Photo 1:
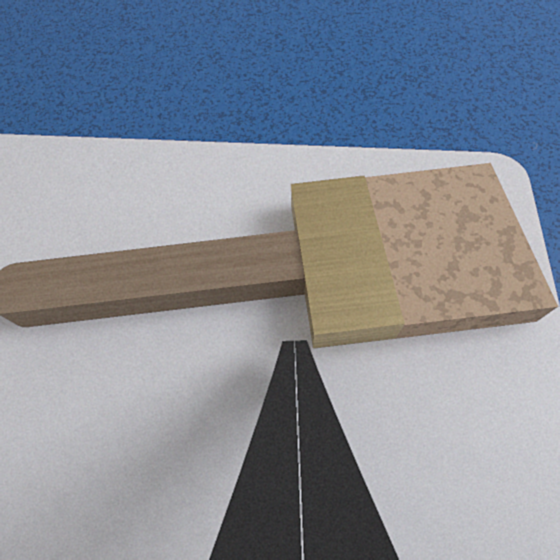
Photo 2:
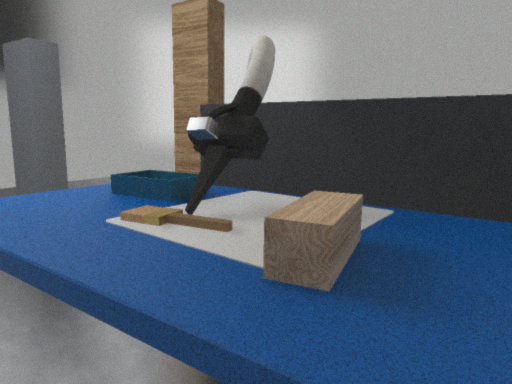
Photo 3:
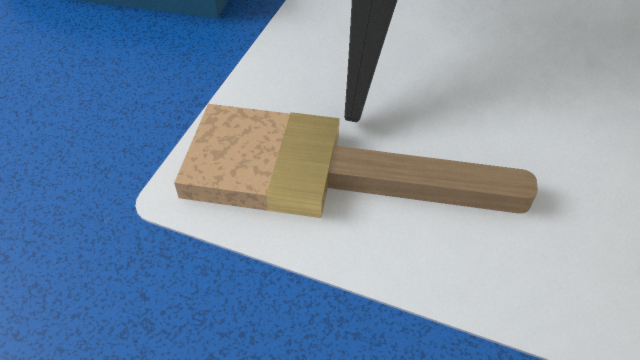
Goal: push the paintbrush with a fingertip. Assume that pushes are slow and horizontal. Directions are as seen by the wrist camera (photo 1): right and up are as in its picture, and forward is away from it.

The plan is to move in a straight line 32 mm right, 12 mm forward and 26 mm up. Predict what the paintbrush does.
It slides, and turns counterclockwise by about 20° (seen from above).

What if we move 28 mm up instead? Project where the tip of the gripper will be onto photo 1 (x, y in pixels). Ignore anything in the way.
(295, 263)

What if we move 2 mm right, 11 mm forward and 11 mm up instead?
(299, 316)
